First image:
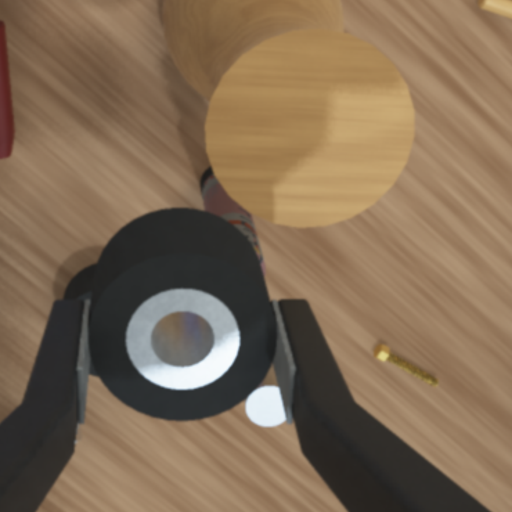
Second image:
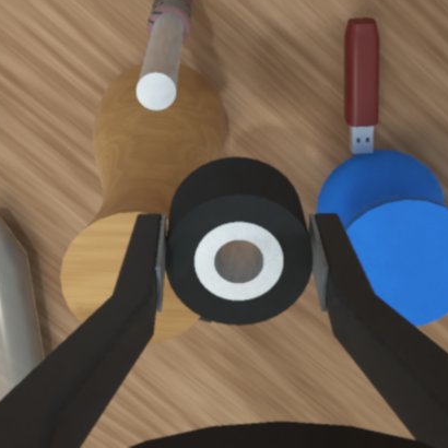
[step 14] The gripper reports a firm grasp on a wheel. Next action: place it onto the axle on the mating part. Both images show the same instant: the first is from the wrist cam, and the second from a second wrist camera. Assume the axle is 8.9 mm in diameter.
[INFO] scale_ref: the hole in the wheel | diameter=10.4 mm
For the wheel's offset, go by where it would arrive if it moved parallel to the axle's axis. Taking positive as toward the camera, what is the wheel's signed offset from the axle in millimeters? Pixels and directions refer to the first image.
+31 mm

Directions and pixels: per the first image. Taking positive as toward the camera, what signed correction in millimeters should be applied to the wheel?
-31 mm

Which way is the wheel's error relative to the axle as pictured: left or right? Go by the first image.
Left
